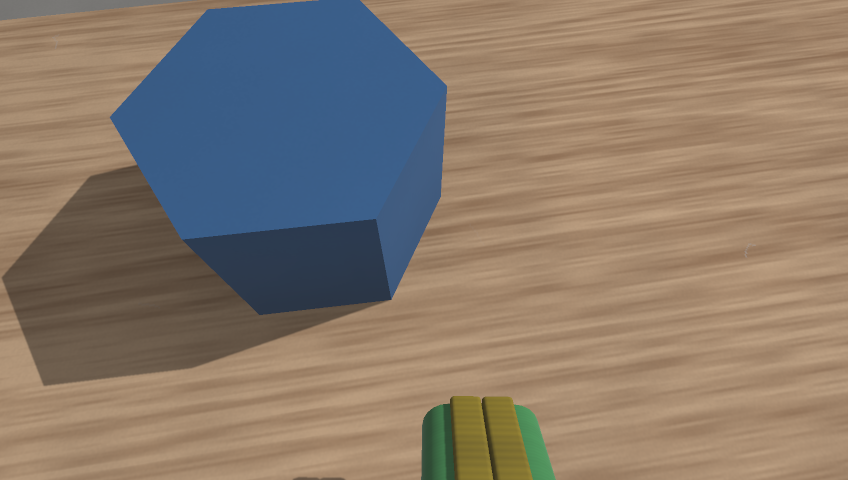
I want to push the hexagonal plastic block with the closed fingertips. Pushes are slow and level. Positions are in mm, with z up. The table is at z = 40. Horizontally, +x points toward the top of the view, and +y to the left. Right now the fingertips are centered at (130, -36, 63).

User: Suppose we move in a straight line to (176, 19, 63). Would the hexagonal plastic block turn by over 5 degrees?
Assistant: Yes.
